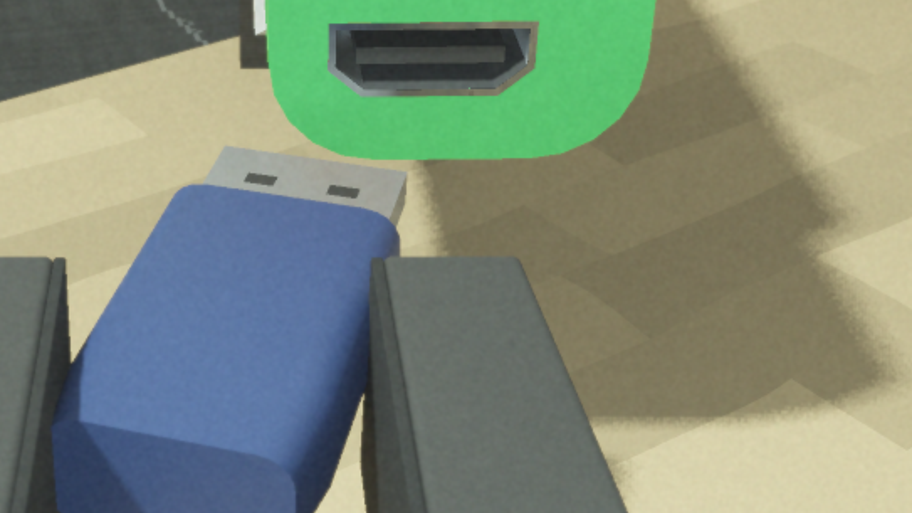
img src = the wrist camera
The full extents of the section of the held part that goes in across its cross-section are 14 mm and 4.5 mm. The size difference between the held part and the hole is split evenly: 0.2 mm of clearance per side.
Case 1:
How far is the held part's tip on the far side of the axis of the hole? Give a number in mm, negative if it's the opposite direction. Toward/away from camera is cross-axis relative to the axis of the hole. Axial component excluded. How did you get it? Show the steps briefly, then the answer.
Leading end at (314, 182), hole at (431, 59)
Gap along the axis ≈ 3.9 mm
Pushed straight in, it lands at (312, 158)
Its miss has a component of 74.8 px to the far side
Scale that way ≈ 11.7 px/mm
Offset = 74.8 / 11.7 = 6.4 mm
Final answer: 6.4
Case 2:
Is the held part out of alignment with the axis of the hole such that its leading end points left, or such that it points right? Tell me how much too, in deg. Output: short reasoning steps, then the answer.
Leading end at (314, 182)
30 mm back along its center line: (196, 431)
If it were straight, that would be at (341, 429)
The difference has a component of 144.1 px left
At about 16.68 px/mm, that's 144.1 / 16.68 = 8.6 mm
Its tail end leans asin(8.6 / 30) = 17° that way, so its leading end points right
Final answer: Right, 17 deg
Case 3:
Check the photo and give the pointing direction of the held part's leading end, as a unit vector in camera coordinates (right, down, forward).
[0.29, -0.50, 0.82]
